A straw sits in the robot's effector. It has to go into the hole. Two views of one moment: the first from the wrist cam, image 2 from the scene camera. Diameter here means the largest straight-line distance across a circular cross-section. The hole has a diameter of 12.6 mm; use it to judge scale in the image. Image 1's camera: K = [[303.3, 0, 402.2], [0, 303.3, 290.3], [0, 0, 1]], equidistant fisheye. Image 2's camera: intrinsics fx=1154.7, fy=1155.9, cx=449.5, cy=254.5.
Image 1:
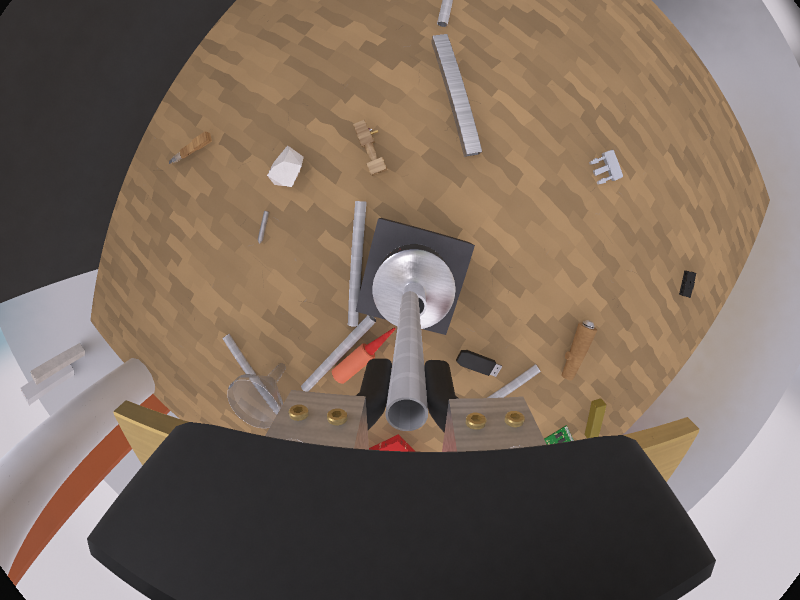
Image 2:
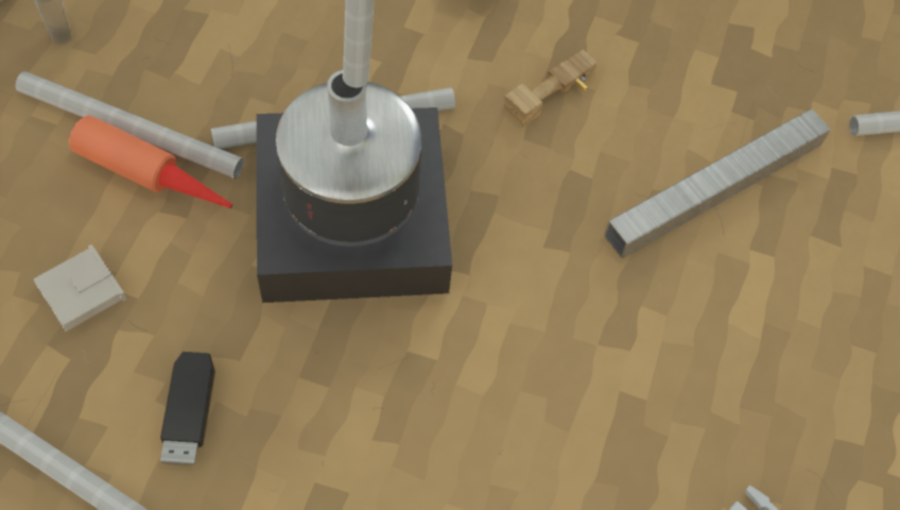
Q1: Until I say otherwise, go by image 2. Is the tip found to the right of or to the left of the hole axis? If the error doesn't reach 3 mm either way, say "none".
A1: right
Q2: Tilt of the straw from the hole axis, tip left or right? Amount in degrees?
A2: left, 3 degrees
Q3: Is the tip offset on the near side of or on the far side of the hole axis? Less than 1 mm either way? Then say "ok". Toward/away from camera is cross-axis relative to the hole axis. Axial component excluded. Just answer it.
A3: far side
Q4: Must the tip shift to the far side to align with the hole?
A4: no
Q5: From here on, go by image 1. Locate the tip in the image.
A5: (410, 299)
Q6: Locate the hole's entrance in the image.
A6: (414, 306)
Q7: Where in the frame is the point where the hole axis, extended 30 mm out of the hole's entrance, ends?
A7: (414, 323)
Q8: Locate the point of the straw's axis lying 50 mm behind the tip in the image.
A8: (409, 325)
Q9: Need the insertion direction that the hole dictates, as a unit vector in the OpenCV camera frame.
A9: [0.03, -0.26, 0.97]
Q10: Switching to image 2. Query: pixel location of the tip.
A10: (355, 76)
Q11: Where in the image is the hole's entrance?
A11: (347, 85)
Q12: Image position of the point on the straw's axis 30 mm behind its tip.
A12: (358, 26)
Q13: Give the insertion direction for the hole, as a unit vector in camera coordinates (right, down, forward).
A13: [-0.05, 0.48, 0.88]
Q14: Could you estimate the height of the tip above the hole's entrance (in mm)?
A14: 0.4 mm
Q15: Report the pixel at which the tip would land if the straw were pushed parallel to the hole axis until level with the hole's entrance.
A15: (355, 77)
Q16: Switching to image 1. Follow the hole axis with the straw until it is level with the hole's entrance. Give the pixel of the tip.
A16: (410, 299)
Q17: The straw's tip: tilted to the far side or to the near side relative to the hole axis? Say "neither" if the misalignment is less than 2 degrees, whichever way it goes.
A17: far side
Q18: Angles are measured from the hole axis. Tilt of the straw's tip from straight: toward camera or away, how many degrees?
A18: Away, 3°
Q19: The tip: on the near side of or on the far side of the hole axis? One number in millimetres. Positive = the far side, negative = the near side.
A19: -4.5
